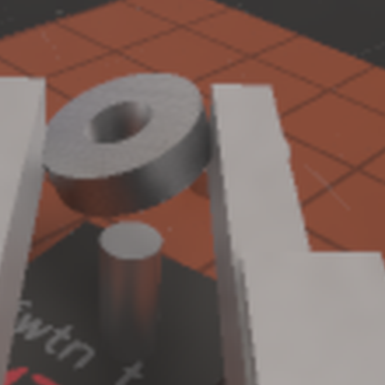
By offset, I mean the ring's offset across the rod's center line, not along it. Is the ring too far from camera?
Yes
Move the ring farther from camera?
No
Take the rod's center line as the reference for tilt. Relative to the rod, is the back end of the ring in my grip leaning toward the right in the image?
No
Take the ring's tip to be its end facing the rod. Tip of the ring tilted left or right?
Right
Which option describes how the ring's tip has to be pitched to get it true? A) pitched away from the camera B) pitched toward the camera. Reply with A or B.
B
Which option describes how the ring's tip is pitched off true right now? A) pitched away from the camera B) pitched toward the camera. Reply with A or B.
A
